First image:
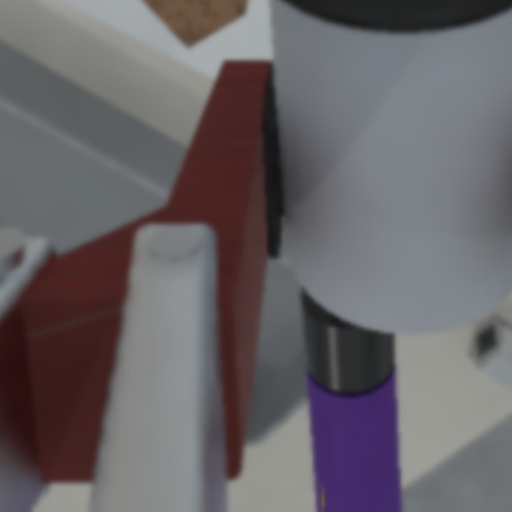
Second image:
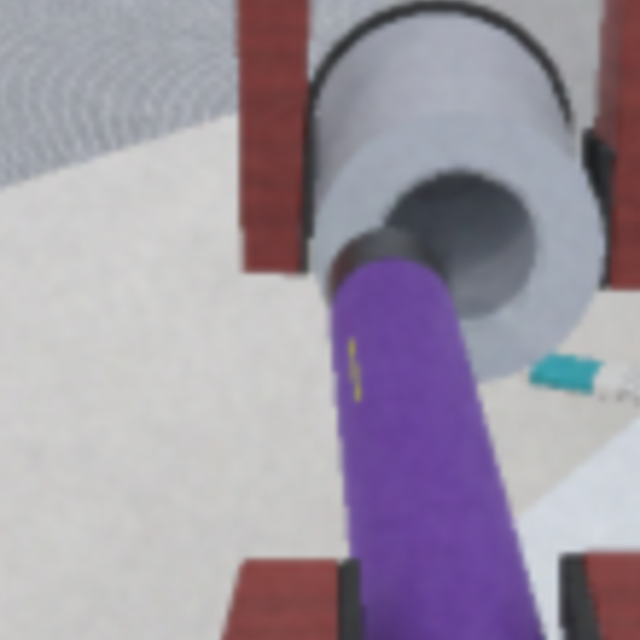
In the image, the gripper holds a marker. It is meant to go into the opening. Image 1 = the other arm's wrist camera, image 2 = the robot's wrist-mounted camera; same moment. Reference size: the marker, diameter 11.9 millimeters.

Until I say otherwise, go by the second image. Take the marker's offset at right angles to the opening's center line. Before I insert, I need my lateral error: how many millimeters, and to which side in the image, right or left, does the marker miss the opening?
7.7 mm, left
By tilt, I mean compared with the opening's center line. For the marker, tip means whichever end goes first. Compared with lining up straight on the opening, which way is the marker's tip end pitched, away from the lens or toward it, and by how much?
Away from the lens, 4°
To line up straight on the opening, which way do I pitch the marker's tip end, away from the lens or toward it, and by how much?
Toward the lens, 4°
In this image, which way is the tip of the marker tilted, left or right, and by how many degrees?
Left, 2 degrees
